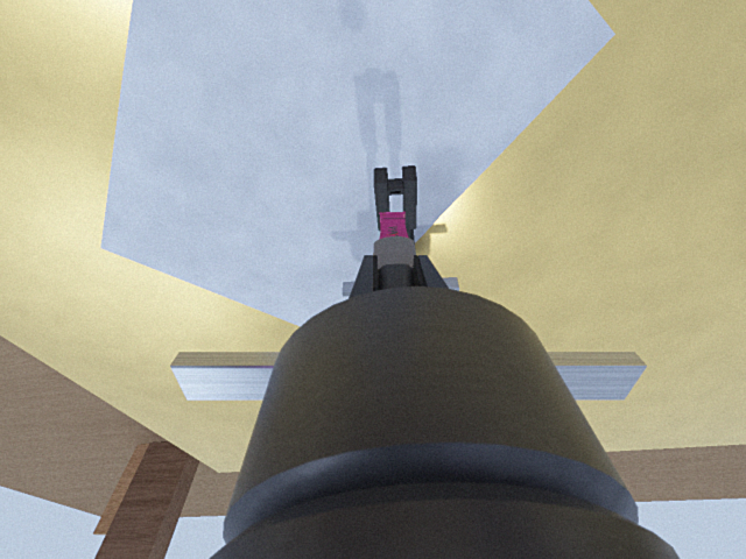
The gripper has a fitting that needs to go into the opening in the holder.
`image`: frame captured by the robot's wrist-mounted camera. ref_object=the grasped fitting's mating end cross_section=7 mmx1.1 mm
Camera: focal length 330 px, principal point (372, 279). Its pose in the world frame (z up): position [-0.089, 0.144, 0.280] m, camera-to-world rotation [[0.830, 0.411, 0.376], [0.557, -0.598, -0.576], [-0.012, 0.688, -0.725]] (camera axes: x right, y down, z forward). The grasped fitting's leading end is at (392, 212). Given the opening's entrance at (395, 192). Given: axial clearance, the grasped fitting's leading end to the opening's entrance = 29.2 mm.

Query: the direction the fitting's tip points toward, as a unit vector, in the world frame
[0.10, -0.12, -0.99]
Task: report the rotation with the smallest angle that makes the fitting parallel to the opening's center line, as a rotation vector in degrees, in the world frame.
[0, -1, 0]
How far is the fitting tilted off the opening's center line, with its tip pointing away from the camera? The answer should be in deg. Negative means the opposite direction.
0
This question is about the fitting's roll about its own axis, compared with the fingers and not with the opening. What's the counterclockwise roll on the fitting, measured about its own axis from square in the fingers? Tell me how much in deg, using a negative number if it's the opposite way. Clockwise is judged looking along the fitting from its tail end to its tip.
4
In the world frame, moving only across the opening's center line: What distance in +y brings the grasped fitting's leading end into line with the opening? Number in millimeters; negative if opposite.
3.2
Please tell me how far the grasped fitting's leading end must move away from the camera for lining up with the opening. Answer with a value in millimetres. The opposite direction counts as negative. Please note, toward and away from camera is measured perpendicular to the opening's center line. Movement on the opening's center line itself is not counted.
-2.1
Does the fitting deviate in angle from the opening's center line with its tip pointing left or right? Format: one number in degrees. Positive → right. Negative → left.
-1
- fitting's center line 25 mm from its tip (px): (393, 231)
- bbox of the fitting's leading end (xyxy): [386, 211, 398, 213]
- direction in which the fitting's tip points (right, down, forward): [0.03, -0.56, 0.83]
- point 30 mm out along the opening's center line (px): (396, 209)
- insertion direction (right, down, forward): [0.04, -0.56, 0.83]
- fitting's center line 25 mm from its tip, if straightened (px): (392, 231)
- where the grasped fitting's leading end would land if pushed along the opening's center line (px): (391, 195)
